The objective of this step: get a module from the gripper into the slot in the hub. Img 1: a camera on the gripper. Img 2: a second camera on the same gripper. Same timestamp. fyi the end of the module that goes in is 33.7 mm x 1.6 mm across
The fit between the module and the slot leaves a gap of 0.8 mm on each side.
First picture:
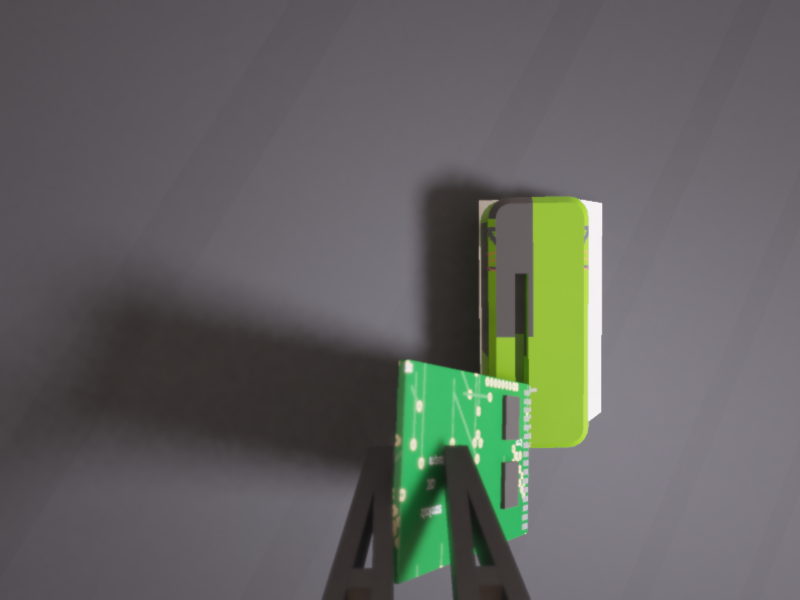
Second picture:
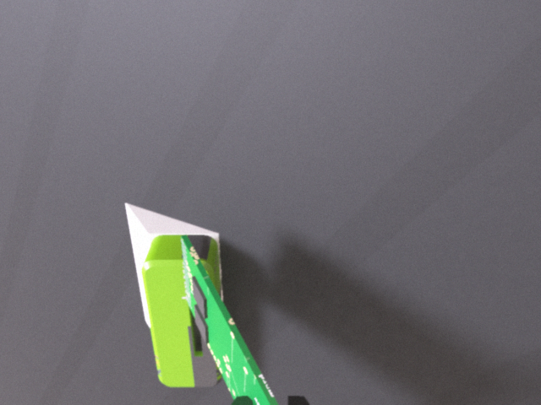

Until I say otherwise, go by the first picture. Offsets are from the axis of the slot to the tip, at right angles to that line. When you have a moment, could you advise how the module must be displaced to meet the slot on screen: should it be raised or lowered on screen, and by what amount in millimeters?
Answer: Raised, 25 mm
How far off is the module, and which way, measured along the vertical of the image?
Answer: 25 mm toward the bottom
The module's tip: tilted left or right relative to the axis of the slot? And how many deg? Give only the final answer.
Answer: 28° right
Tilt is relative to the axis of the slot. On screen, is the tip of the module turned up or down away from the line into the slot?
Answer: down
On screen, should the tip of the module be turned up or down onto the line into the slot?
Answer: up
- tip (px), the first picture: (525, 457)
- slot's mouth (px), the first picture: (521, 347)
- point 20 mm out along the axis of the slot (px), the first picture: (539, 361)
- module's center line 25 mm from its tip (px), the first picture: (486, 460)
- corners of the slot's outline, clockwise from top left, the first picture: (514, 273), (528, 273), (528, 420), (515, 421)
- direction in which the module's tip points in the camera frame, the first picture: [0.47, 0.17, 0.86]
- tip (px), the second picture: (186, 270)
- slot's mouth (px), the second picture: (194, 320)
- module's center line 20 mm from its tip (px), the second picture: (212, 321)
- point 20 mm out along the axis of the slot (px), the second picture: (185, 366)
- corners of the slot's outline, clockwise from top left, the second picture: (185, 280), (195, 280), (203, 356), (194, 356)
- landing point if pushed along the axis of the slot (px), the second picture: (188, 262)
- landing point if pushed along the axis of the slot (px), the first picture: (522, 451)
